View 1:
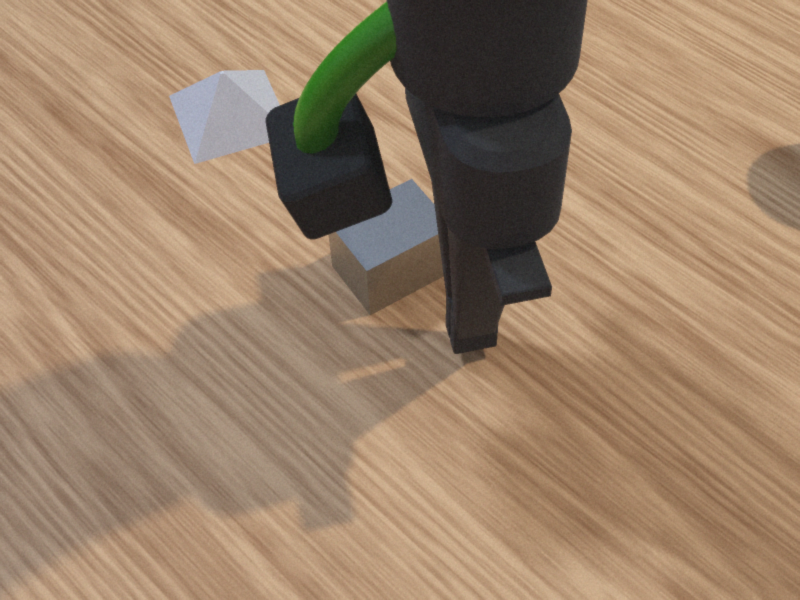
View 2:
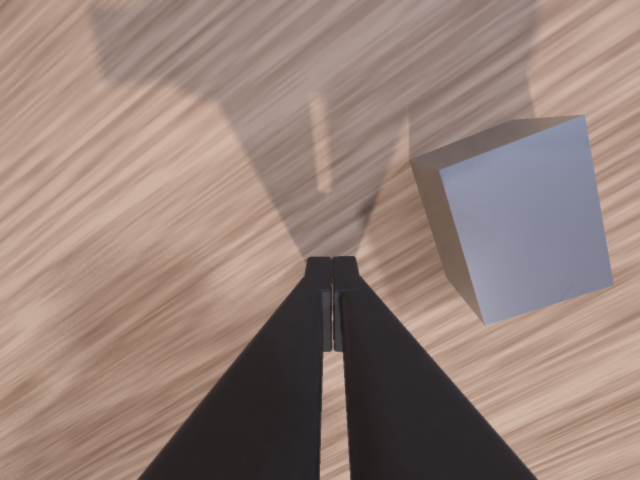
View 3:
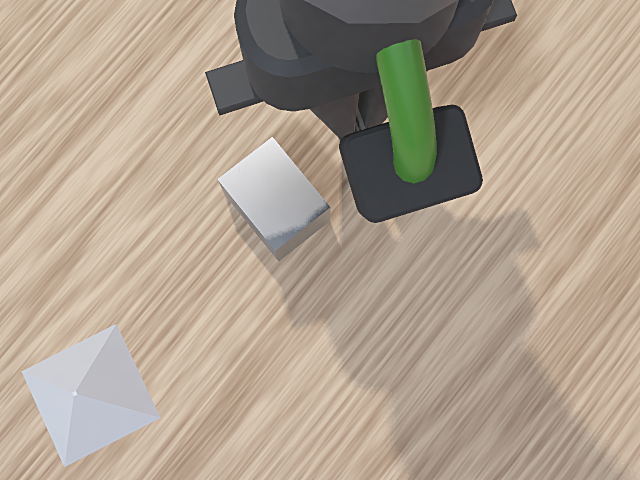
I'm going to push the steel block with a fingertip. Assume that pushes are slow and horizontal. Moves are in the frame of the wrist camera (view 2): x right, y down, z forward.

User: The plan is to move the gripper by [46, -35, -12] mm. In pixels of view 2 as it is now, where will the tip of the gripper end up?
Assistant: [494, 166]

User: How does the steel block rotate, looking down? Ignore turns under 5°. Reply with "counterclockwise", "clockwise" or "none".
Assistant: clockwise
